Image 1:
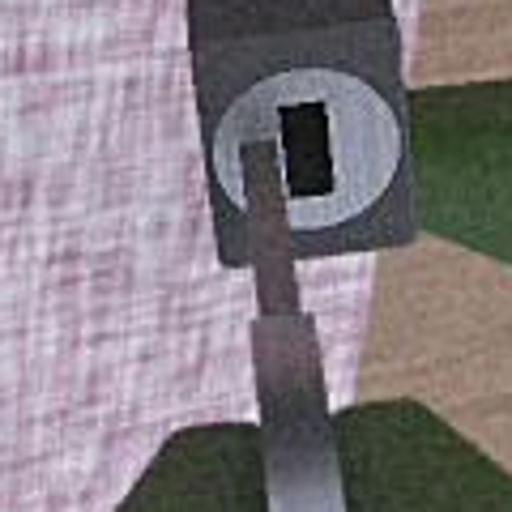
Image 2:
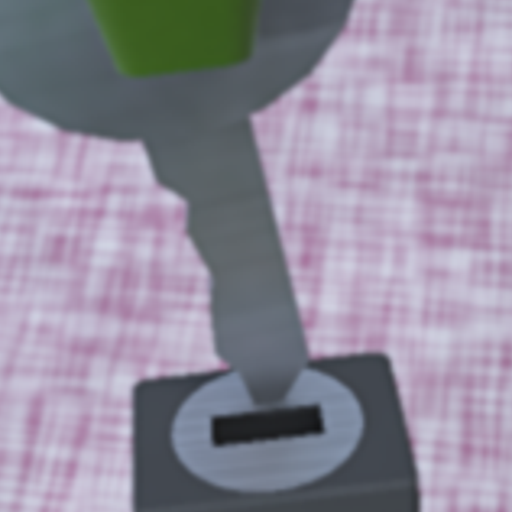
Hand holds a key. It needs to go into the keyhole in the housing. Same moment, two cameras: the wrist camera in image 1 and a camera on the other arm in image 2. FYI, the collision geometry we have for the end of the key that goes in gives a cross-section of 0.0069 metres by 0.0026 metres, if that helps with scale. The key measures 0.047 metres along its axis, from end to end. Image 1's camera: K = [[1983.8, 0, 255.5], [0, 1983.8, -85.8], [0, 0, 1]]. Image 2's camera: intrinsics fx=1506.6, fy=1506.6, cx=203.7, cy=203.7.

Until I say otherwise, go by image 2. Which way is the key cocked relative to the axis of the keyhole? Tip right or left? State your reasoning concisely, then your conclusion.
Tip at (267, 391)
20 mm back along its center line: (201, 148)
If it were straight, that would be at (237, 141)
The difference has a component of 36.7 px left
At about 15.96 px/mm, that's 36.7 / 15.96 = 2.3 mm
Its back end leans asin(2.3 / 20) = 7° that way, so its tip points right
=> right
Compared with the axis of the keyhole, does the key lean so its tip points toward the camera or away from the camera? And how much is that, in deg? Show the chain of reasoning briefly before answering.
If it were straight, the key would be seen about 51° from end-on
It's seen about 51° from end-on
Its back end leans 51 - 51 = 0°
=> 0 degrees
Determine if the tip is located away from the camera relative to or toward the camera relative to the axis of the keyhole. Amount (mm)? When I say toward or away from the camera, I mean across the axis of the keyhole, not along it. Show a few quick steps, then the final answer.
Image 2: tip at (267, 391), keyhole at (267, 425)
Image 1: tip at (258, 154), keyhole at (306, 150)
Let g be the gap along the axis, d the offset away from image 2's camera, and s the offset to the right in image 2
s ≈ 0.3 mm
In image 2 it looks 2.4 mm out along the axis: 0.77 g + 0.64 d = 2.4
In image 1 it looks -3.3 mm across the axis (right is positive): -1.0 d + 0.05 s = -3.3
Solving: g = 0.4 mm, d = 3.3 mm
=> away, 3.3 mm
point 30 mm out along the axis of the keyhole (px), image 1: (355, 438)
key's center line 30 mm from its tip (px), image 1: (303, 489)
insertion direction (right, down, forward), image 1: [-0.07, -0.43, 0.90]
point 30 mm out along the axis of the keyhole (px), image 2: (217, 23)
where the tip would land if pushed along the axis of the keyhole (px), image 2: (268, 394)
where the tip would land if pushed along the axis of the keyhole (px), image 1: (258, 152)
